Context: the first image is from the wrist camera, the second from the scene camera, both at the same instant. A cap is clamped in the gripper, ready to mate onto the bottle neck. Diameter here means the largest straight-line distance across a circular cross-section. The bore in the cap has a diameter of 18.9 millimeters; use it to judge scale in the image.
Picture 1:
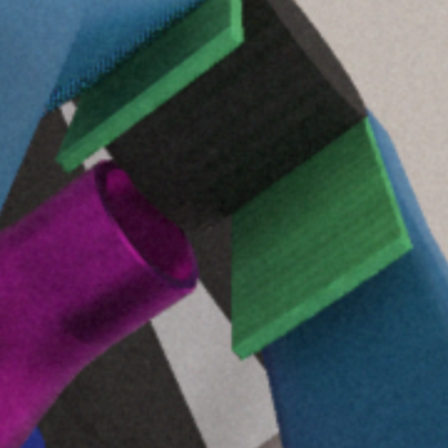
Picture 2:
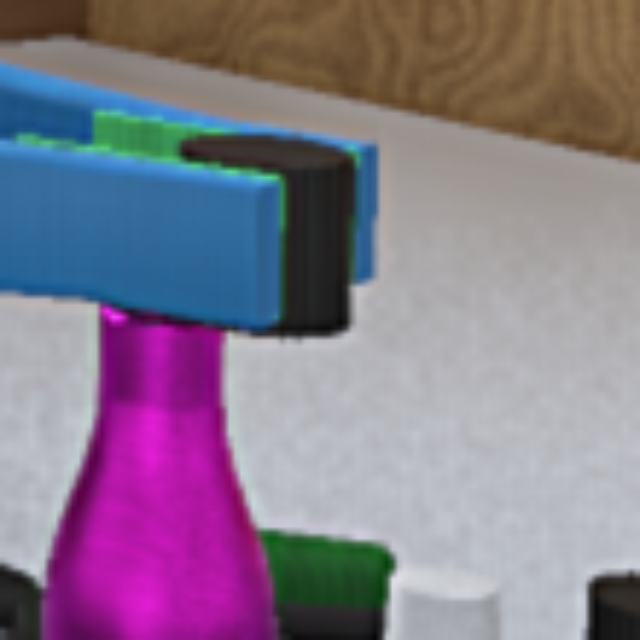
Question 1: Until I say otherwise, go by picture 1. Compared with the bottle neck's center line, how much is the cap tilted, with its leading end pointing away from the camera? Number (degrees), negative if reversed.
0.0
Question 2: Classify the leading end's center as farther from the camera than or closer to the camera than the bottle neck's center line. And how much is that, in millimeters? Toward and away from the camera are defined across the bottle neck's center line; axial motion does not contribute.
12.6 mm farther
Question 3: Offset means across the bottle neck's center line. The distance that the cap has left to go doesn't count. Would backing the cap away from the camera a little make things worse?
Yes
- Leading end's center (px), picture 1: x=148, y=151
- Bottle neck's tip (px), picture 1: x=150, y=223
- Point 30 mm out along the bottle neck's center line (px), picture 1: x=372, y=62
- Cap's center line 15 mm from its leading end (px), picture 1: x=245, y=79
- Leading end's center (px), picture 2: x=263, y=317
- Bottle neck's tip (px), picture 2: x=161, y=309
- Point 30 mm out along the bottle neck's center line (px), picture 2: x=164, y=103
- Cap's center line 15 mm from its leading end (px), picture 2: x=264, y=212
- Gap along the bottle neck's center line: 0.8 mm
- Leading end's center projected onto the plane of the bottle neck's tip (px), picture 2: x=263, y=322
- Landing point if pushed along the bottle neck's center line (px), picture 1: x=143, y=155
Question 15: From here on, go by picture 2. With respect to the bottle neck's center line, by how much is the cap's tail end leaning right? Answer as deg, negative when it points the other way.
0.0
